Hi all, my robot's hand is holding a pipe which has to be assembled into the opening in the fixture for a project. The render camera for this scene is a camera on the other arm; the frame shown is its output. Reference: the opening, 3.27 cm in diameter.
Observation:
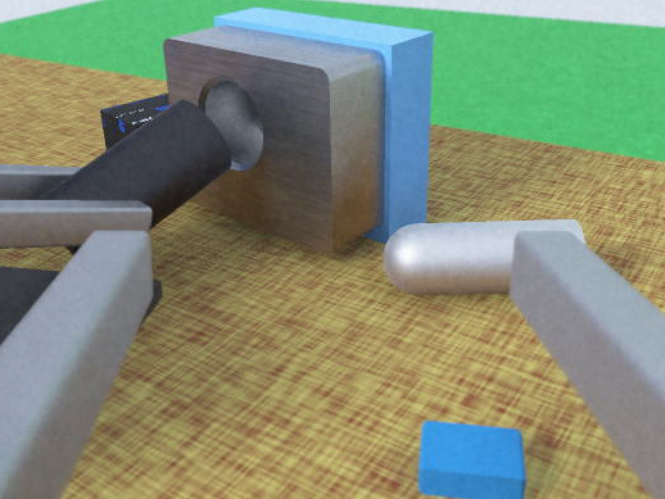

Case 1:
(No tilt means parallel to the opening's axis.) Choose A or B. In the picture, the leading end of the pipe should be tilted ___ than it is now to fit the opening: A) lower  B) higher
A

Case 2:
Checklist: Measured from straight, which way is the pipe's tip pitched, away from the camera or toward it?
The tip is pitched 14° toward the camera.
